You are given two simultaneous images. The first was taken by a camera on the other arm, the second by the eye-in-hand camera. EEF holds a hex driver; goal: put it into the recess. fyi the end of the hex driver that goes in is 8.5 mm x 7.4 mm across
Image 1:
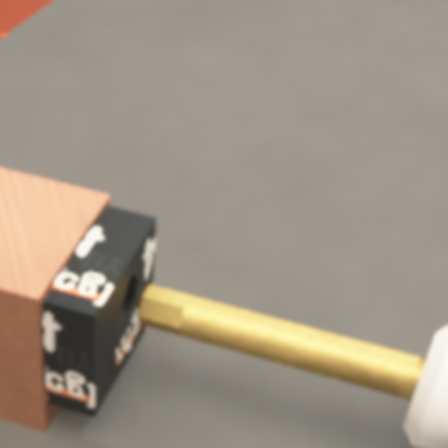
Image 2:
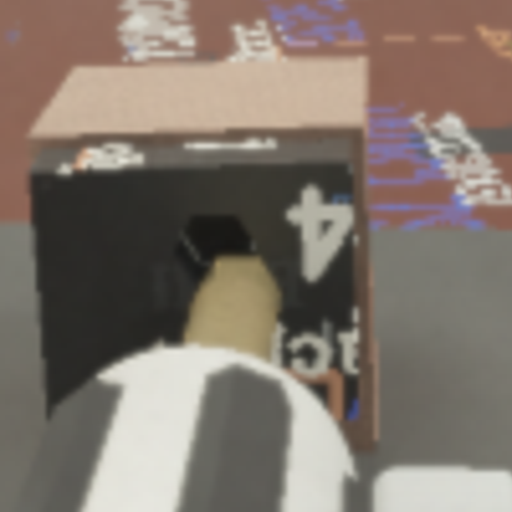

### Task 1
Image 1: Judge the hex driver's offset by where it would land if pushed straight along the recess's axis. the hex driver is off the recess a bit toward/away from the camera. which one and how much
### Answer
away, 4.3 mm
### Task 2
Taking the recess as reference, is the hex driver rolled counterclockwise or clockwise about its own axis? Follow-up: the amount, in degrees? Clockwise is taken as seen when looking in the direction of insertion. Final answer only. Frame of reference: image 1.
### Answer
Clockwise, 2.4 deg
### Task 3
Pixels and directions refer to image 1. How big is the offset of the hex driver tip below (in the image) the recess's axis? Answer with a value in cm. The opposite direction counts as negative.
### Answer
0.12
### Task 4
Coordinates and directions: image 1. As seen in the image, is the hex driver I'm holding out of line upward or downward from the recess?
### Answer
downward
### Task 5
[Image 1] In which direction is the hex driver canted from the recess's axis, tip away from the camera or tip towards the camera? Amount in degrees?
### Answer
0.0 deg
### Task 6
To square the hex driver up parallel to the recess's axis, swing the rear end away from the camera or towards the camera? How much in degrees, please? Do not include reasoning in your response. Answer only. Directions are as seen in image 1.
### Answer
0.0 deg
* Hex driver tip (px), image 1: (143, 304)
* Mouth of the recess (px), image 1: (129, 294)
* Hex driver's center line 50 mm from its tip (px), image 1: (372, 367)
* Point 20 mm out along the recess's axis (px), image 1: (219, 318)
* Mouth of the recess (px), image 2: (215, 251)
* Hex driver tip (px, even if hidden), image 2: (239, 291)
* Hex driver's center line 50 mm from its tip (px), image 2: (207, 447)
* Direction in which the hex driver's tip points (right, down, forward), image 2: [0.03, -0.31, 0.95]
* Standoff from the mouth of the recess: 0.23 cm
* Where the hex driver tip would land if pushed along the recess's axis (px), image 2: (240, 285)
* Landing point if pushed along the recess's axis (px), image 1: (133, 301)
